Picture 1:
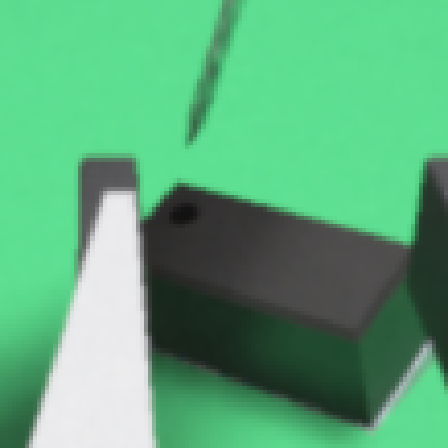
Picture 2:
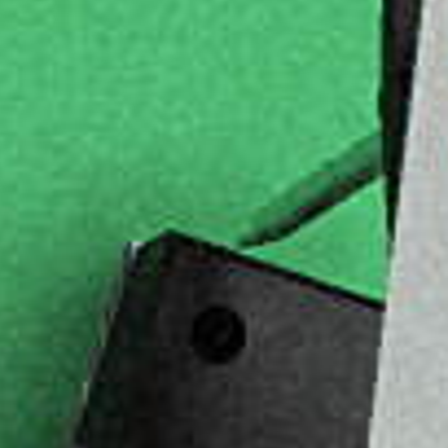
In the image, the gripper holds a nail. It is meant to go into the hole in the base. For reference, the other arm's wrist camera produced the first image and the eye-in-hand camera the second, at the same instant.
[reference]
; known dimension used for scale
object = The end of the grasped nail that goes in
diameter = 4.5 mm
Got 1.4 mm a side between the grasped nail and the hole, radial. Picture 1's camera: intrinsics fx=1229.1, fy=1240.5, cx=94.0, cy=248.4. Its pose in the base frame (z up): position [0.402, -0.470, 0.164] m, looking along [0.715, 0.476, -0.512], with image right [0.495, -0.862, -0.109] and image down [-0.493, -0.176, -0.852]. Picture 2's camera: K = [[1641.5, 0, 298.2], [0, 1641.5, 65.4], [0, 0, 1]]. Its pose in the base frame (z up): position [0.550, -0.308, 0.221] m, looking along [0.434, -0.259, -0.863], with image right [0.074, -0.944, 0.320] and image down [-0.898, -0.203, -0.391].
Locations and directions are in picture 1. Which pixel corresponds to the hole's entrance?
(183, 214)

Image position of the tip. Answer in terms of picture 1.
(187, 147)

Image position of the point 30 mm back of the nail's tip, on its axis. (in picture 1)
(227, 20)

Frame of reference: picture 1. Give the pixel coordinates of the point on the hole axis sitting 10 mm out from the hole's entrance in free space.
(174, 178)

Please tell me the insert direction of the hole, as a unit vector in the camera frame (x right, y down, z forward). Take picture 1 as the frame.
[0.24, 0.73, 0.64]

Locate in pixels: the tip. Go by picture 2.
(238, 246)

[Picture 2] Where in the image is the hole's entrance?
(218, 334)

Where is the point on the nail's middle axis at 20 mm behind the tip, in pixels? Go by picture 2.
(342, 177)

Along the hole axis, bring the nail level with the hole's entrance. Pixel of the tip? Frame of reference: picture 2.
(219, 253)

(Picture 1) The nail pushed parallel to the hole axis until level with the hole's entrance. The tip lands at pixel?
(196, 184)

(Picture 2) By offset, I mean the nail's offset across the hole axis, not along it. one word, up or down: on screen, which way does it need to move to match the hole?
down

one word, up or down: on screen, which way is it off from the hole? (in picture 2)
up

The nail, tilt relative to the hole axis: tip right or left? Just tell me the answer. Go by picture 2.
left

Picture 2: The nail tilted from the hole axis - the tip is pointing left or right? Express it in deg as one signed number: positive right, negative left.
-23

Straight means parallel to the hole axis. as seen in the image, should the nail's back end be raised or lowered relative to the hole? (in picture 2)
it should be lowered.

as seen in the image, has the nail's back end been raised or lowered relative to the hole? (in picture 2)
it's been raised.

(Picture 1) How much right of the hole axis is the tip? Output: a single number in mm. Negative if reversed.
4.3

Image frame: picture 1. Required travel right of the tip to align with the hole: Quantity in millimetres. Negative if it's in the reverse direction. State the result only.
-4.3
